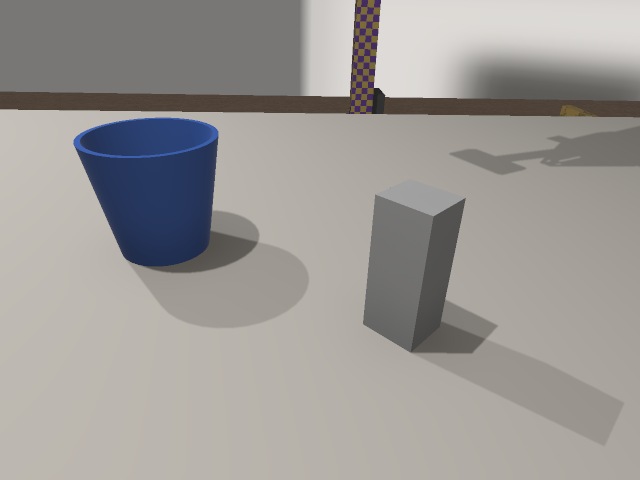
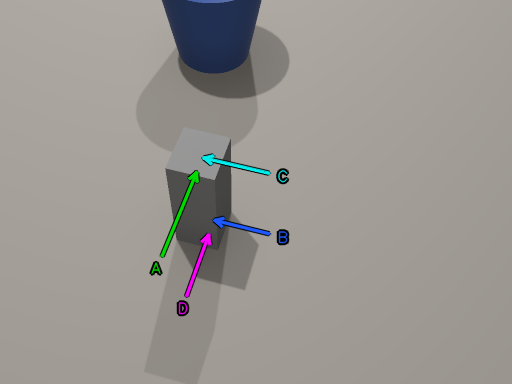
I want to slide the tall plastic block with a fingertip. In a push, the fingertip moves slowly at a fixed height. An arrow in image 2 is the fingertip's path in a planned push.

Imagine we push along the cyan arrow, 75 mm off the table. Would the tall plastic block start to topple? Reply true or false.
true
